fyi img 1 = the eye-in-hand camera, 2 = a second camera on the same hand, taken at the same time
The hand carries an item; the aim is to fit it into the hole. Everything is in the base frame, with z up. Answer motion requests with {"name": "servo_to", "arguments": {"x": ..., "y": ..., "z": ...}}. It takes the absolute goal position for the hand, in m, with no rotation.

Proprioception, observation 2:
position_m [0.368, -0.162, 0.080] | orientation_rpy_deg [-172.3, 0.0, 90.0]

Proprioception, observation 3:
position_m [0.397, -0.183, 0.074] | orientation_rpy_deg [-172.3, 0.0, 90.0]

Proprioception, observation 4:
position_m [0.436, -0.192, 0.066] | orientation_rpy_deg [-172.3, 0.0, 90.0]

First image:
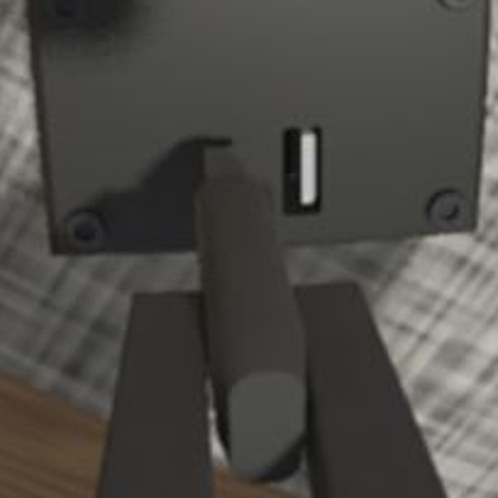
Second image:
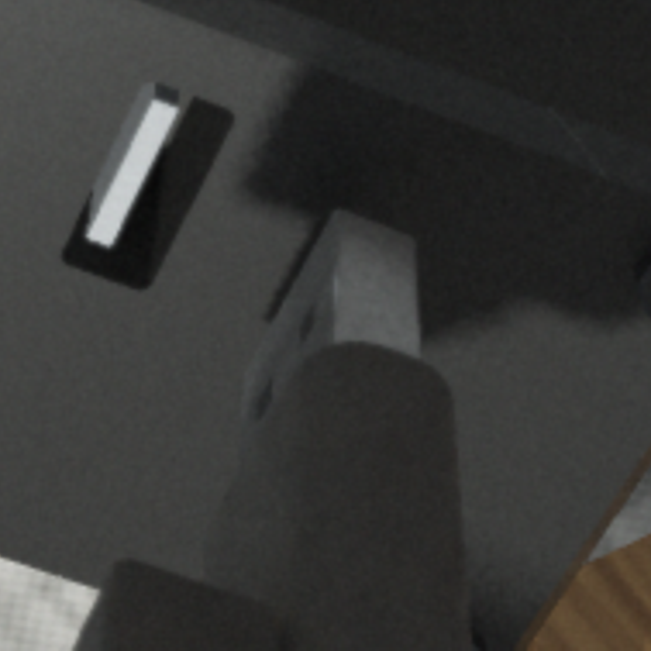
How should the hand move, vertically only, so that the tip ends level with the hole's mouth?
{"name": "servo_to", "arguments": {"x": 0.436, "y": -0.192, "z": 0.062}}
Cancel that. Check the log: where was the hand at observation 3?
[0.397, -0.183, 0.074]
